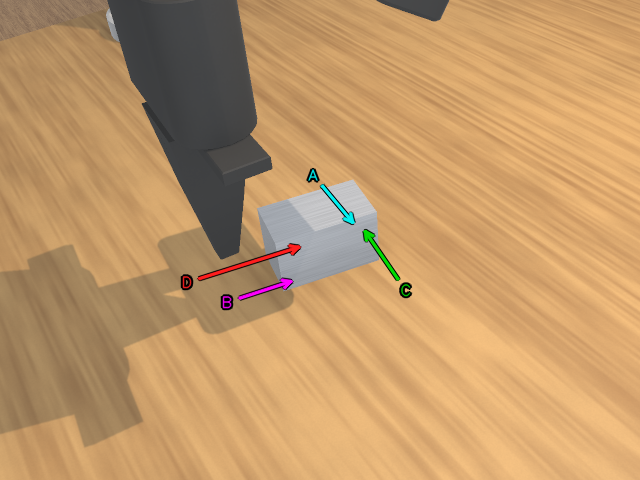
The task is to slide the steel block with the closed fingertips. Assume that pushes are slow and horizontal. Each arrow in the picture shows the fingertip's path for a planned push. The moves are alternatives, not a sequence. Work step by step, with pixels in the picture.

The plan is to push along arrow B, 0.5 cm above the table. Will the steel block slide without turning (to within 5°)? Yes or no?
Center of mass: (318, 234)
Path: (240, 298) to (290, 281)
Looking along the push, its line passes 1.5 cm right of the center of mass.
Pushing on the right turns it counterclockwise.
Answer: No

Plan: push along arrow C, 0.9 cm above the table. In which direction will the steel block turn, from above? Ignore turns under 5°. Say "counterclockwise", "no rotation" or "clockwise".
Center of mass: (318, 234)
Path: (397, 278) to (365, 231)
Looking along the push, its line passes 2.6 cm right of the center of mass.
Pushing on the right turns it counterclockwise.
Answer: counterclockwise
